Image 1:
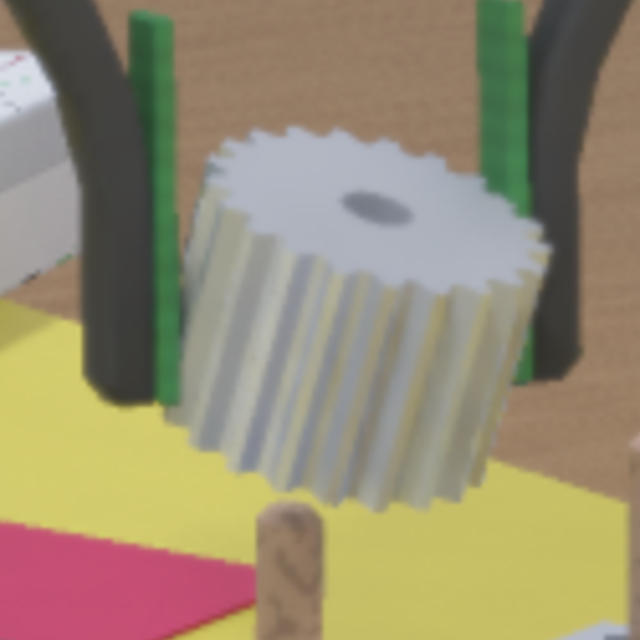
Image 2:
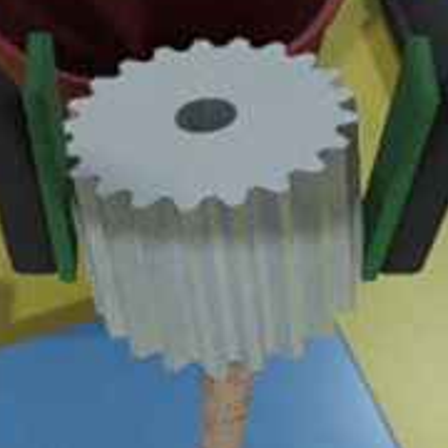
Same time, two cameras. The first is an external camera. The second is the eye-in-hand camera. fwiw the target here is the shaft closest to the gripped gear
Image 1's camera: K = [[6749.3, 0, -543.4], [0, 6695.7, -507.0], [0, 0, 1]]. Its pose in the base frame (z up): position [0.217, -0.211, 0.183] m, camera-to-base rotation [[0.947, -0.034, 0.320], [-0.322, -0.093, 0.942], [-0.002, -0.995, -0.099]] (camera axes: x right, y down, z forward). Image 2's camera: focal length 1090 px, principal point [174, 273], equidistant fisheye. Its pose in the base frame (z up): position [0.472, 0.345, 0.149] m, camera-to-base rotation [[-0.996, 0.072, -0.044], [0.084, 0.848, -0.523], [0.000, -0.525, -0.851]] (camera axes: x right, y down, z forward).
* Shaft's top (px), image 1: [290, 506]

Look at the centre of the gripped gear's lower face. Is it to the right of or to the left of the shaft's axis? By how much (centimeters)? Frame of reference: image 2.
0.09 cm left
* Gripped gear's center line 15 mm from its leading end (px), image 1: [361, 265]
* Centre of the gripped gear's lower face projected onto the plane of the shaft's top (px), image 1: [316, 520]
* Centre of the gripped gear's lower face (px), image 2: [228, 275]

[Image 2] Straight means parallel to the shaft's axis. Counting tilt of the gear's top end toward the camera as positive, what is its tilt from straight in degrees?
-16°
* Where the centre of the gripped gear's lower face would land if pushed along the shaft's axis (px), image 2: [225, 313]
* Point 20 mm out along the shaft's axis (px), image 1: [292, 272]

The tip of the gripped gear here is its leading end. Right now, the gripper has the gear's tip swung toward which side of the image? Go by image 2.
Right

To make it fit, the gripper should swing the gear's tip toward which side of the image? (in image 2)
Left
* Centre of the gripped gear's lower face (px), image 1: [317, 423]

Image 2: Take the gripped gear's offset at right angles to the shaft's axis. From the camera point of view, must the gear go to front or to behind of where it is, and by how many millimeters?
To front, 4.9 mm
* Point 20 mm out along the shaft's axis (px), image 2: [239, 254]
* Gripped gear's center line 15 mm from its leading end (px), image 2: [212, 160]
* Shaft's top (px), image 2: [229, 353]
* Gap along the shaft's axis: 0.82 cm

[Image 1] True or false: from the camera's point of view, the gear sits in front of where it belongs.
True
